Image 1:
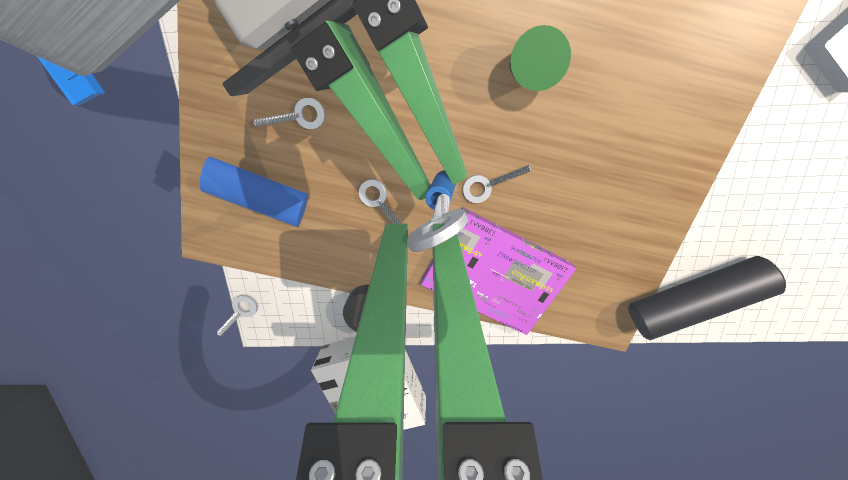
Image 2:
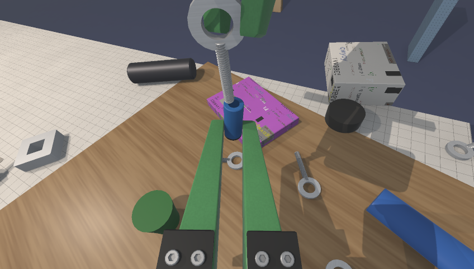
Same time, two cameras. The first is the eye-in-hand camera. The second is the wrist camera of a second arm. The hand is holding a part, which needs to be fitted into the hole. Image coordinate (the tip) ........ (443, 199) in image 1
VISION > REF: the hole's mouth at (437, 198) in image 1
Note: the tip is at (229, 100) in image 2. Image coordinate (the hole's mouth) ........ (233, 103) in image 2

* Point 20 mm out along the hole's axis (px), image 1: (430, 217)
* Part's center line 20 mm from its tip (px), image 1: (440, 213)
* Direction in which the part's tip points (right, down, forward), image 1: [0.10, -0.34, 0.94]
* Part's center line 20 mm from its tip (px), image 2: (224, 66)
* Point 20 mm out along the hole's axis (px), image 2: (234, 69)
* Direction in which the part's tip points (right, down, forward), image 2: [0.07, 0.55, 0.83]
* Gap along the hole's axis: 1.1 mm
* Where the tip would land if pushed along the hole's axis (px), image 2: (229, 101)
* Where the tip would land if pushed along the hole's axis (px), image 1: (444, 198)

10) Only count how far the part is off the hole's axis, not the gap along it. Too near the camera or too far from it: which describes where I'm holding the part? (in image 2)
Too far from it.

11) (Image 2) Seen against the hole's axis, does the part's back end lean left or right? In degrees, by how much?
6° left

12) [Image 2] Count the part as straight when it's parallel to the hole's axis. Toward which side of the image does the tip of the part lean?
Right

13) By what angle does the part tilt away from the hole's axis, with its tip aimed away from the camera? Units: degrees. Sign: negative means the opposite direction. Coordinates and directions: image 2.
3

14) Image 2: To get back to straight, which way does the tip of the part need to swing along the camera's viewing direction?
Toward the camera

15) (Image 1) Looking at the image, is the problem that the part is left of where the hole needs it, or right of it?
It's right of it.

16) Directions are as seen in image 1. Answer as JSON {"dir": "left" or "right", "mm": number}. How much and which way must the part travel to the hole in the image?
{"dir": "left", "mm": 2.3}
